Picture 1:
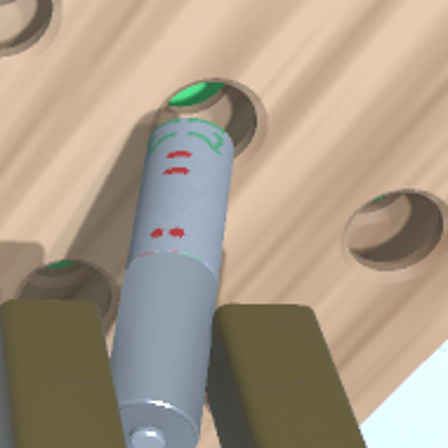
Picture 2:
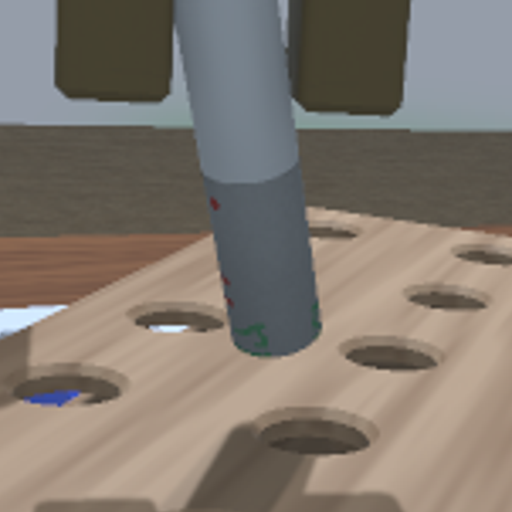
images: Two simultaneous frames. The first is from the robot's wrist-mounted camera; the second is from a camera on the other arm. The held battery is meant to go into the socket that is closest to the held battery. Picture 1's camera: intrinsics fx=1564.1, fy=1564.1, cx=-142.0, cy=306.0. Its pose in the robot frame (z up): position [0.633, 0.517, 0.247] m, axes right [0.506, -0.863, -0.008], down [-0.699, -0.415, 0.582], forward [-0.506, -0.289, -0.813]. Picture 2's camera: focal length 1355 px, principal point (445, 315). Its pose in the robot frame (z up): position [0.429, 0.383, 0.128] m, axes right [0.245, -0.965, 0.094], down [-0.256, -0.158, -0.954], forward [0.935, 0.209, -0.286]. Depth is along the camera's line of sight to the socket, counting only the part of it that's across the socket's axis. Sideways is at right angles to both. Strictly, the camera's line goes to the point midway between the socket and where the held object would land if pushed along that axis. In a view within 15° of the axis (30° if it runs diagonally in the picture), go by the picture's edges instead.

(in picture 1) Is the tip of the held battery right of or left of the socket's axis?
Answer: left
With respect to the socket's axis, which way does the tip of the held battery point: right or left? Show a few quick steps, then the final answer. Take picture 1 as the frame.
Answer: Tip at (190, 147)
30 mm back along its center line: (163, 332)
If it were straight, that would be at (236, 287)
The difference has a component of 85.2 px left
At about 9.4 px/mm, that's 85.2 / 9.4 = 9.1 mm
Its back end leans asin(9.1 / 30) = 18° that way, so its tip points right
So: right
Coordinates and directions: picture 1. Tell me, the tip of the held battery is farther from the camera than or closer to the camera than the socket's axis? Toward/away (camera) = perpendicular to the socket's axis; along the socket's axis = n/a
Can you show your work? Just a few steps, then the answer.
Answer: Picture 1: tip at (190, 147), socket at (208, 130)
Picture 2: tip at (277, 333), socket at (315, 429)
Let g be the gap along the axis, d the offset away from picture 1's camera, and s the offset to the right in picture 1
s ≈ -2.7 mm
In picture 1 it looks 1.2 mm out along the axis: 0.52 g + 0.85 d + 0.01 s = 1.2
In picture 2 it looks 10.8 mm out along the axis: 0.93 g - 0.3 d + 0.22 s = 10.8
Solving: g = 10.6 mm, d = -5.1 mm
So: closer
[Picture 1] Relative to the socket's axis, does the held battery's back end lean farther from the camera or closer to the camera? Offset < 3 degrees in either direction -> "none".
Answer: farther
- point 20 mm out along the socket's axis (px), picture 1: (237, 213)
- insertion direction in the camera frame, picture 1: [0.01, -0.58, 0.81]
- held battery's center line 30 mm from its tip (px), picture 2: (240, 97)
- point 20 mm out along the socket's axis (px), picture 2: (327, 265)
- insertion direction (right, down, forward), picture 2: [-0.09, 0.95, 0.29]
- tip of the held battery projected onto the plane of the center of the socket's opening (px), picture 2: (272, 418)
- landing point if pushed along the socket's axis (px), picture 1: (176, 106)
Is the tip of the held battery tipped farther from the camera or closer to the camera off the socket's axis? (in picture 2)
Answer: farther
